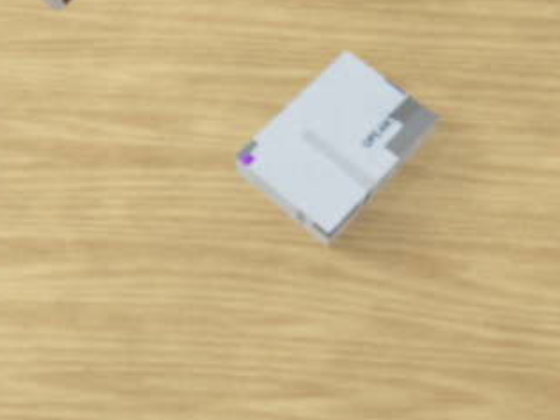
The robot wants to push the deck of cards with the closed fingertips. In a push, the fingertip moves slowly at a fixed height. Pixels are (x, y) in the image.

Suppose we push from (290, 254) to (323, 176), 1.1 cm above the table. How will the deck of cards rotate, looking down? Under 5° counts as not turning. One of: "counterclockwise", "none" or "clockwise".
none
